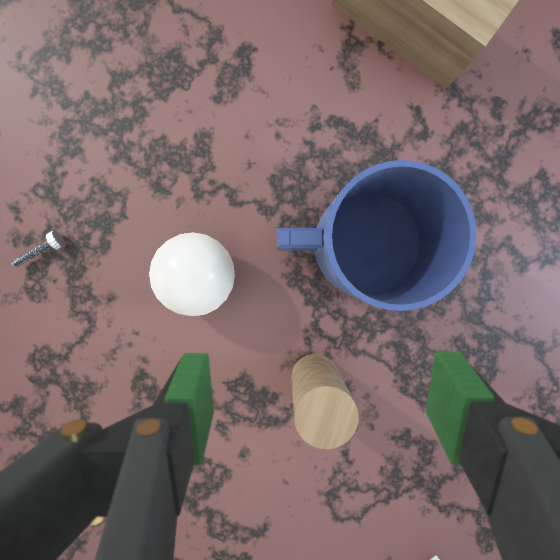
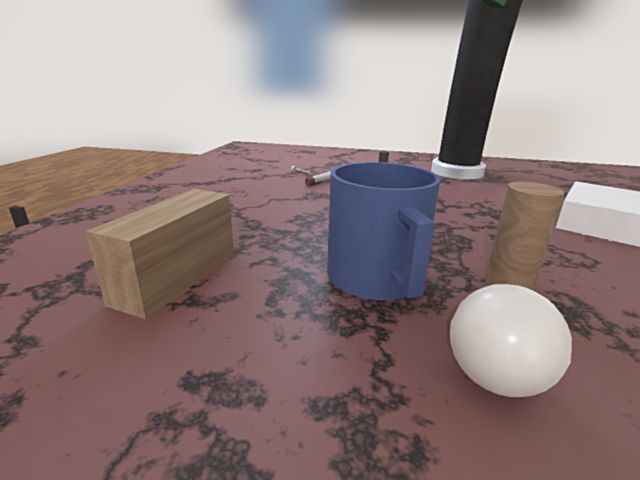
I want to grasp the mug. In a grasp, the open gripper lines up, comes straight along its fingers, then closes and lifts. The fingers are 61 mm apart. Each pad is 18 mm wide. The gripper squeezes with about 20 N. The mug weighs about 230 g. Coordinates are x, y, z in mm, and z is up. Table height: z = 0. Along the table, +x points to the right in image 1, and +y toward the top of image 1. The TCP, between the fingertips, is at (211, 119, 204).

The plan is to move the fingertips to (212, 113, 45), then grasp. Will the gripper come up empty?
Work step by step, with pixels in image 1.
Open fingertips: (254, 322) and (345, 321)
Their height above the table: 45 mm
Way in: clear.
Between the pads: nothing. They close 14 mm to the side of it.
Answer: Yes.

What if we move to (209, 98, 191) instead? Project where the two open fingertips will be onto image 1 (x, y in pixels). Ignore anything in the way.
(210, 437) and (406, 437)

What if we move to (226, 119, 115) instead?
(272, 331) and (394, 330)

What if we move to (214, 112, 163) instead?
(238, 370) and (398, 369)

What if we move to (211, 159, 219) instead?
(199, 235) and (455, 233)
